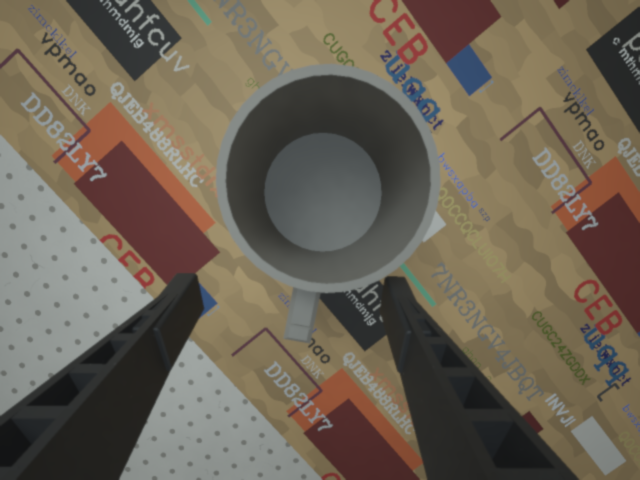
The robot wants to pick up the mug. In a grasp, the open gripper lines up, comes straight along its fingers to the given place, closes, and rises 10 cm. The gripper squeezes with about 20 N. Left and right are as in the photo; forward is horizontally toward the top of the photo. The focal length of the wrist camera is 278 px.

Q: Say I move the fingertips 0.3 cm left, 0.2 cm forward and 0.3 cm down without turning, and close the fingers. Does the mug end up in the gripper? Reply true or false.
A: true

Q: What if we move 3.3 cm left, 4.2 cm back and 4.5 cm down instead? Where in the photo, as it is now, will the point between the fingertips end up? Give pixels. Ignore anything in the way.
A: [246, 335]

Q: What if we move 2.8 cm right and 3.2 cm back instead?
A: [352, 359]

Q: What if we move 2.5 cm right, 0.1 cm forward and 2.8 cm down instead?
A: [340, 276]

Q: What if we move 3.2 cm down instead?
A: [296, 275]
